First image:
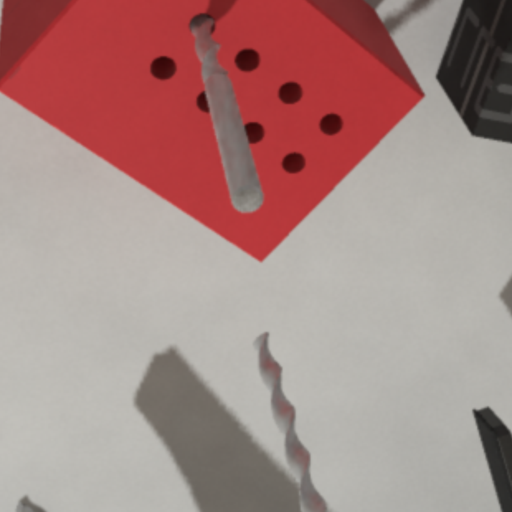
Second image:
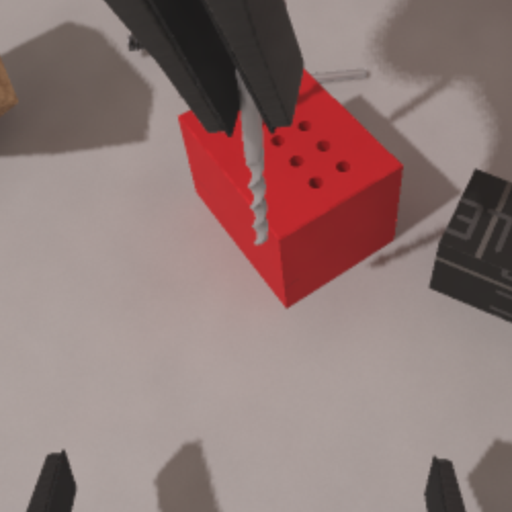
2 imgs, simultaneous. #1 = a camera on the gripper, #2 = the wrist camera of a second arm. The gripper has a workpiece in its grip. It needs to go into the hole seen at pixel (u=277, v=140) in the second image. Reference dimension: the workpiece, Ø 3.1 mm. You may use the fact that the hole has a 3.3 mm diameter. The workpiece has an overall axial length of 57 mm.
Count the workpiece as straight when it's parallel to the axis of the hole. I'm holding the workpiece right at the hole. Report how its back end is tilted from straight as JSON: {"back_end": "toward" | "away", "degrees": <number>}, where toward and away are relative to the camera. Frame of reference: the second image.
{"back_end": "toward", "degrees": 8}
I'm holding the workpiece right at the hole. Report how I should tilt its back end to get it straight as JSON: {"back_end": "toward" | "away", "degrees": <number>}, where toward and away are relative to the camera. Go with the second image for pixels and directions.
{"back_end": "away", "degrees": 8}
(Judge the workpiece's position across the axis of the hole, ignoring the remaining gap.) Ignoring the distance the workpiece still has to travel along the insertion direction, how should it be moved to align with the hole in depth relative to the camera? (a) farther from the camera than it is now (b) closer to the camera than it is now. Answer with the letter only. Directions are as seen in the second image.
a
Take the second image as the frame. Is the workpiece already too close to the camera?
Yes
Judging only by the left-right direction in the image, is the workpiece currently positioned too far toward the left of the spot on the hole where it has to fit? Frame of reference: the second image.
Yes
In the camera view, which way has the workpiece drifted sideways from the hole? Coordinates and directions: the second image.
To the left
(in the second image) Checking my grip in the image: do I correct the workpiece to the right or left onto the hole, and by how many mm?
Right, 5.9 mm
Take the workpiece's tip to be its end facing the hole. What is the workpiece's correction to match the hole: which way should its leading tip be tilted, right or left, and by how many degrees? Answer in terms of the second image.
Right, 2 degrees
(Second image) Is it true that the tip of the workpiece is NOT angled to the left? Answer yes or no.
no
